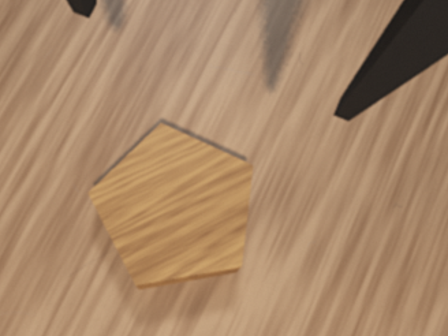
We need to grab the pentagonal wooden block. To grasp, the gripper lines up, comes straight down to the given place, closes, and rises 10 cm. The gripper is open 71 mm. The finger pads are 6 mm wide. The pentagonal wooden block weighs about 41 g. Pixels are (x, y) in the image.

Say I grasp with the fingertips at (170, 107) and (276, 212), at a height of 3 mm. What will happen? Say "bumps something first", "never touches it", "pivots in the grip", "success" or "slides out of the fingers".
slides out of the fingers
